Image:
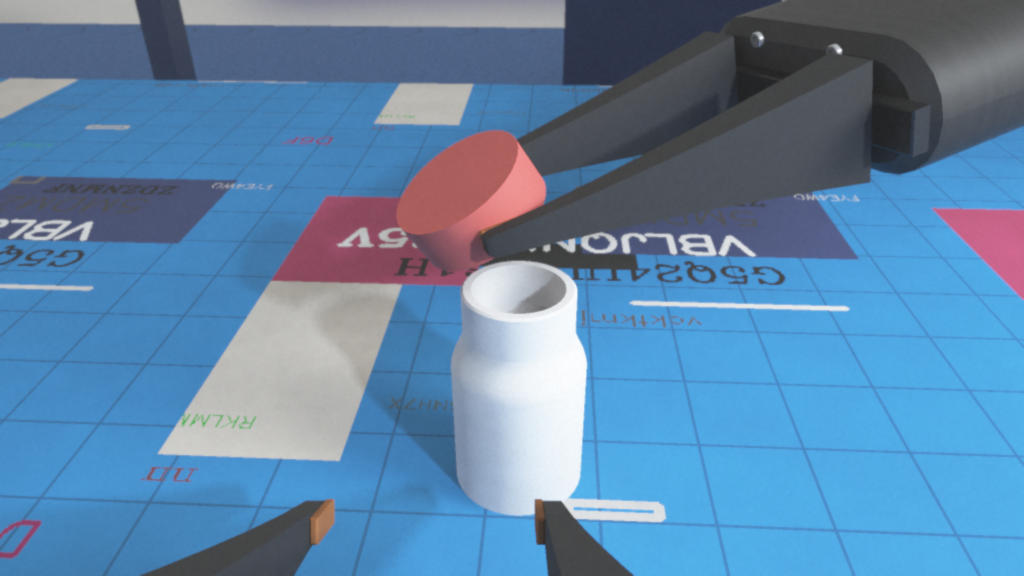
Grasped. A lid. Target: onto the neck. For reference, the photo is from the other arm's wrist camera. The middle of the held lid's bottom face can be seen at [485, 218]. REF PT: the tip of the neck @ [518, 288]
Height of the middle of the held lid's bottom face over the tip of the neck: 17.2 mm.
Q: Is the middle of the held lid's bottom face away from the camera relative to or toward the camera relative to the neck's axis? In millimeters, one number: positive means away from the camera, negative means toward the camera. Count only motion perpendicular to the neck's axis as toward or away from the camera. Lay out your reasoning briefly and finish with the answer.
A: Leading end at [485, 218], neck at [518, 288]
Gap along the axis ≈ 17.2 mm
Pushed straight on, it lands at [486, 271]
Its miss has a component of 16.9 px away from the camera
Scale that way ≈ 1.74 px/mm
Offset = 16.9 / 1.74 = 9.7 mm
=> 9.7
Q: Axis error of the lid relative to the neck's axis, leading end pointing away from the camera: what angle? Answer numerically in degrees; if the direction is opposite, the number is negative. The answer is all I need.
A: 12
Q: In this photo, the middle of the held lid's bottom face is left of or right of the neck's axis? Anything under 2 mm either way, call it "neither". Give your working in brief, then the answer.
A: Leading end at [485, 218], neck at [518, 288]
Gap along the axis ≈ 17.2 mm
Pushed straight on, it lands at [486, 271]
Its miss has a component of 32.2 px left
Scale that way ≈ 3.45 px/mm
Offset = 32.2 / 3.45 = 9.3 mm
=> Left
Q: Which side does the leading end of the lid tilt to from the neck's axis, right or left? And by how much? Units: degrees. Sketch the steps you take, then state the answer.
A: Leading end at [485, 218]
10 mm back along its center line: [466, 193]
If it were straight, that would be at [484, 186]
The difference has a component of 18.4 px left
At about 3.62 px/mm, that's 18.4 / 3.62 = 5.1 mm
Its upper end leans asin(5.1 / 10) = 31° that way, so its leading end points right
=> Right, 31°
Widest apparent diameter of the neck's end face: 112 px
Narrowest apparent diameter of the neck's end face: 57 px
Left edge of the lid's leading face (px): [427, 246]
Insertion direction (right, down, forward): [0.00, 0.86, 0.51]
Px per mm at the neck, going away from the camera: 1.8
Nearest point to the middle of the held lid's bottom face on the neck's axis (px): [518, 233]
